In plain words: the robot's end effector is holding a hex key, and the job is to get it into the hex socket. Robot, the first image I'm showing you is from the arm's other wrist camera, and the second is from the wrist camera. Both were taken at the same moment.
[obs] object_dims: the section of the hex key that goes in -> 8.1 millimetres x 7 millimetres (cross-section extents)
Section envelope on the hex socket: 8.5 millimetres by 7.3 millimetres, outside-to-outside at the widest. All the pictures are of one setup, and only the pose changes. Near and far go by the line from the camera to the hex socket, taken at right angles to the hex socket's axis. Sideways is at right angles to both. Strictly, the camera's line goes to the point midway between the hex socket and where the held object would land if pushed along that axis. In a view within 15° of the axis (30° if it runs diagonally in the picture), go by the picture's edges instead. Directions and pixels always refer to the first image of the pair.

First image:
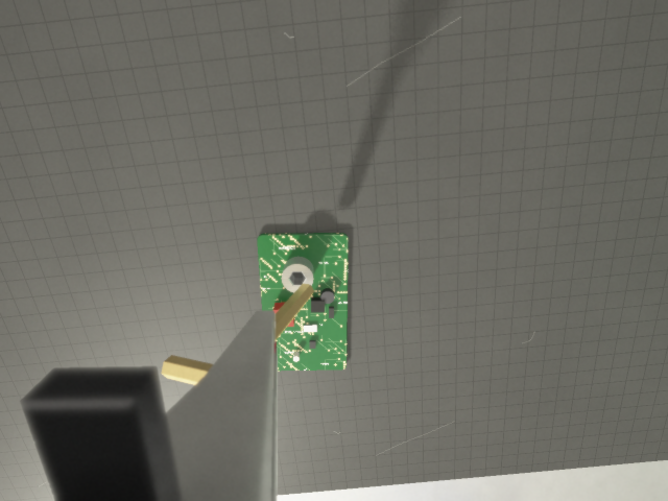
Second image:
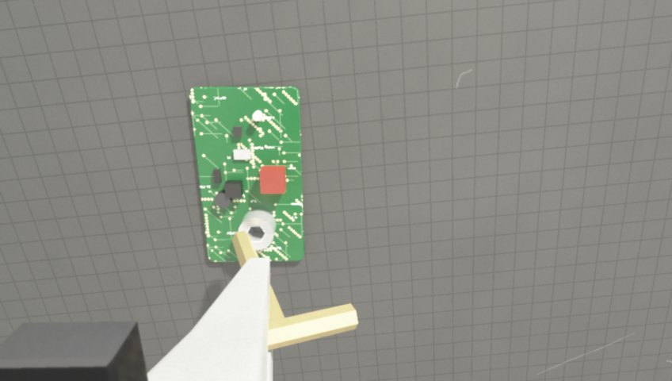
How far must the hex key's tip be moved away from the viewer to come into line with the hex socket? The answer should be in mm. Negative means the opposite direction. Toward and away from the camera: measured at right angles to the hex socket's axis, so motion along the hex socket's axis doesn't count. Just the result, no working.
-1.5
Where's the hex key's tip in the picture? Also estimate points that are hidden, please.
(307, 289)
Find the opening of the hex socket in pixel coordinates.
(297, 278)
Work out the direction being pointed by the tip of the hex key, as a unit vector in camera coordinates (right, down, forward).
[0.31, -0.34, 0.89]

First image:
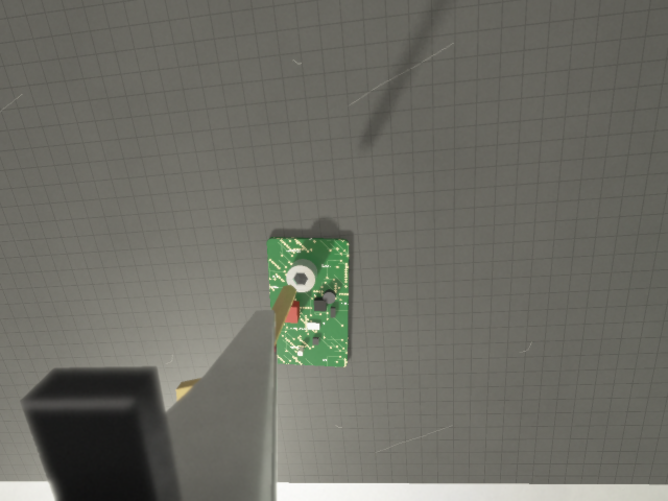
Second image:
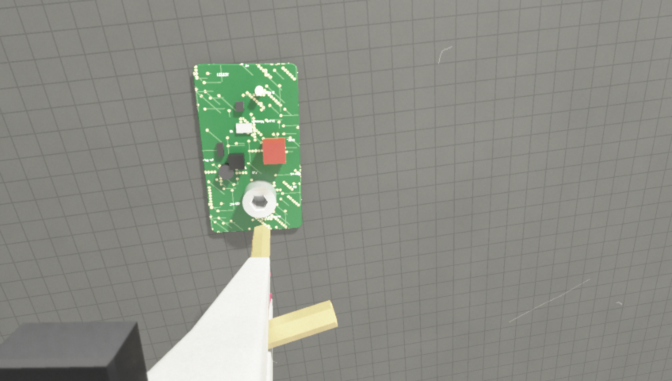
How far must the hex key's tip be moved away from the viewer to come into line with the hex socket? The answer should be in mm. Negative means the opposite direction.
3.1
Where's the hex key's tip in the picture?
(289, 291)
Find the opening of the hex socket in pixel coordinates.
(300, 279)
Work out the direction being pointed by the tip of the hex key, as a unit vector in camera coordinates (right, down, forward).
[0.08, -0.33, 0.94]

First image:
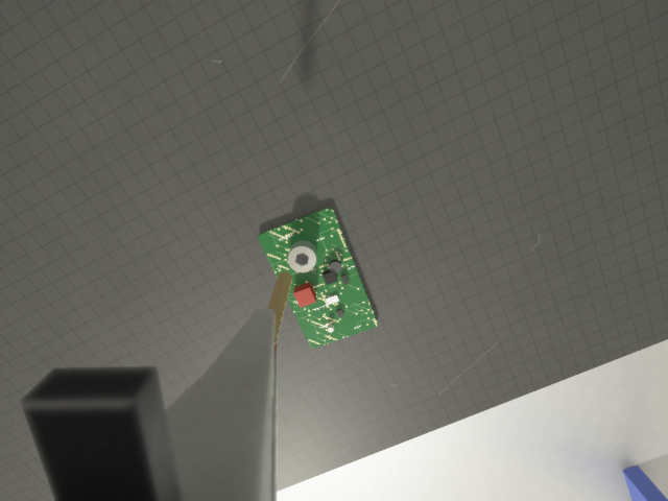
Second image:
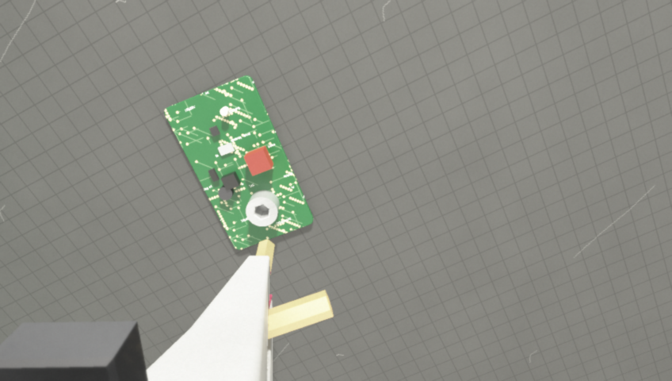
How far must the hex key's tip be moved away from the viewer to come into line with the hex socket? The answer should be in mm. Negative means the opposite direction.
2.1
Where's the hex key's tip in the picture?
(285, 277)
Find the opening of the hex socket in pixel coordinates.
(302, 259)
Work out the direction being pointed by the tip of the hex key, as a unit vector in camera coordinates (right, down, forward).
[0.04, -0.46, 0.88]

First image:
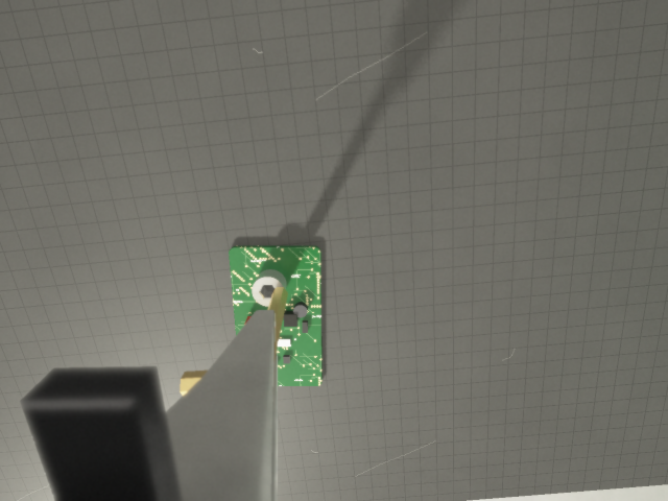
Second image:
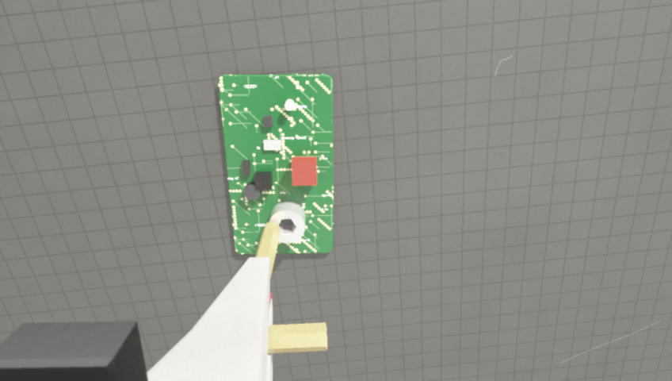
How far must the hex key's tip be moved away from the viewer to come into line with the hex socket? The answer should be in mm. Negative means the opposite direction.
2.2
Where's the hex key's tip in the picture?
(280, 293)
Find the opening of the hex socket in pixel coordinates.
(268, 291)
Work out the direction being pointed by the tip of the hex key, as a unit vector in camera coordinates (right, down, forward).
[-0.03, -0.30, 0.95]

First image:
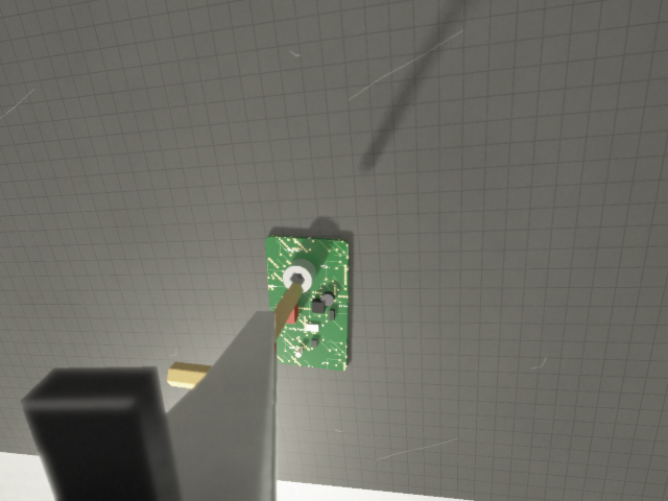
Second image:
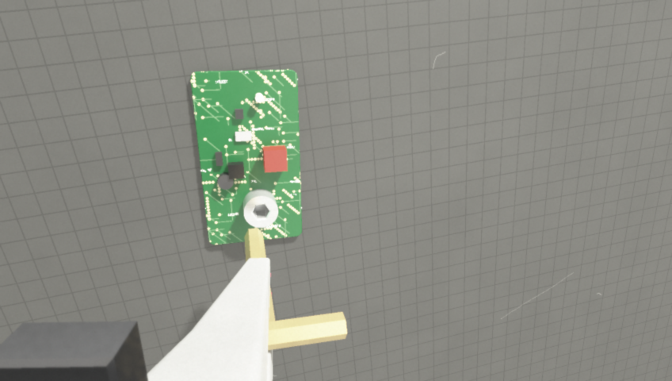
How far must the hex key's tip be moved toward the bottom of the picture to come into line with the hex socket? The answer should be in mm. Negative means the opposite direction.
3.3
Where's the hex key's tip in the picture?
(296, 289)
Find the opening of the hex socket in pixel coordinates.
(297, 279)
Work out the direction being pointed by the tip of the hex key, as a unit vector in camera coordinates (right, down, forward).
[0.17, -0.35, 0.92]

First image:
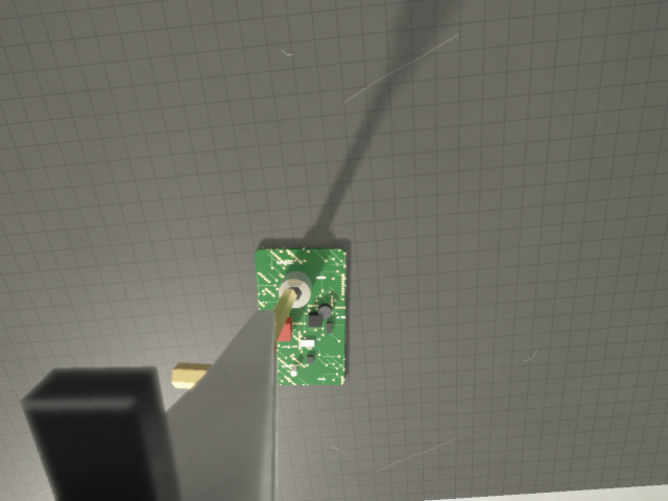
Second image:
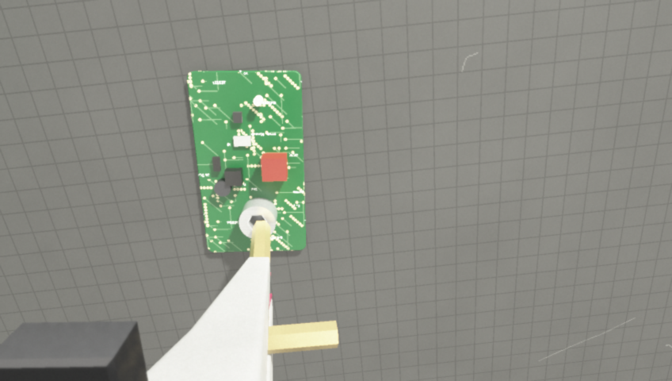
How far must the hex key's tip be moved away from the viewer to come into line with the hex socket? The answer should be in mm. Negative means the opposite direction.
0.1
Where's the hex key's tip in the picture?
(289, 295)
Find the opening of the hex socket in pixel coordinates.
(294, 293)
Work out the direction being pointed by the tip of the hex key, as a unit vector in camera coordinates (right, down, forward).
[0.08, -0.28, 0.96]
